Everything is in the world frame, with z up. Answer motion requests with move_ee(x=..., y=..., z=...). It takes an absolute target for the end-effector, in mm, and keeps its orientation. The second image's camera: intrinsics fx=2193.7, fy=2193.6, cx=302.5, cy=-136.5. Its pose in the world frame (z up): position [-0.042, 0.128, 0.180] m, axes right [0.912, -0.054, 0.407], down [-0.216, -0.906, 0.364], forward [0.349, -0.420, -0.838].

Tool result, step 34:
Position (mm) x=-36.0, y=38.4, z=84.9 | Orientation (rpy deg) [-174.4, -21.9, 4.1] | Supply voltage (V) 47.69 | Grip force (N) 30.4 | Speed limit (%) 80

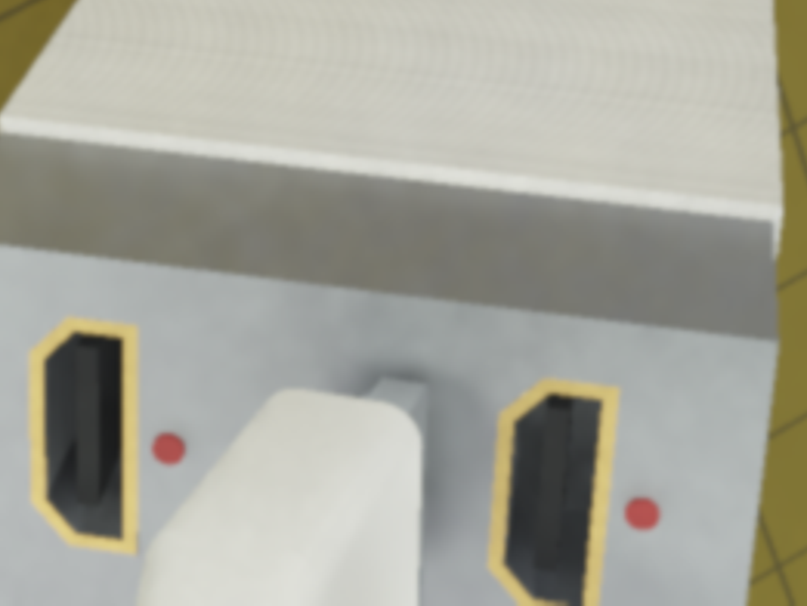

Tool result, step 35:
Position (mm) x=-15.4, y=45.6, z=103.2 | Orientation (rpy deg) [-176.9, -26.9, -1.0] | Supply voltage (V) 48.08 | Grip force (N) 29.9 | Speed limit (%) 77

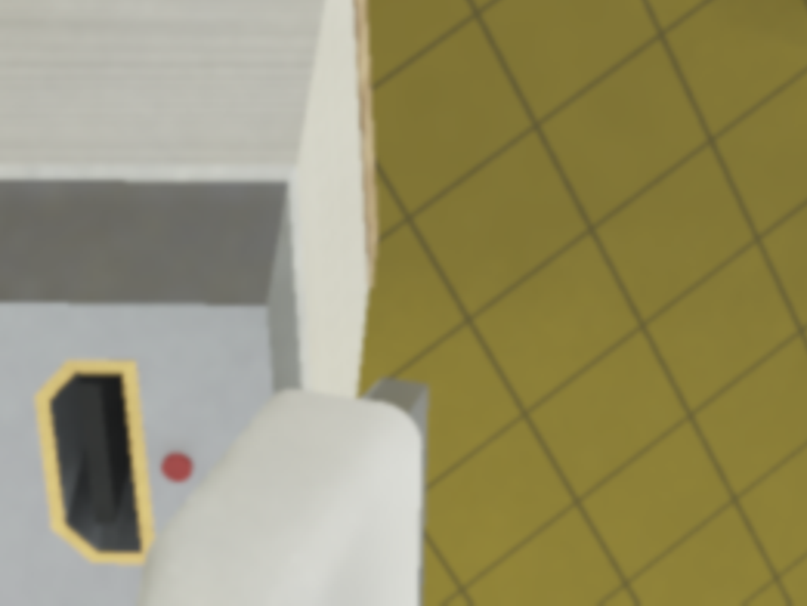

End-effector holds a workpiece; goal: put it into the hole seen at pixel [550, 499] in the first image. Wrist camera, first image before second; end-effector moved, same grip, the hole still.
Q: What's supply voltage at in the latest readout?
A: 48.08 V

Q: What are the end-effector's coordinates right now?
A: x=-15.4, y=45.6, z=103.2

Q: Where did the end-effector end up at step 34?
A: x=-36.0, y=38.4, z=84.9
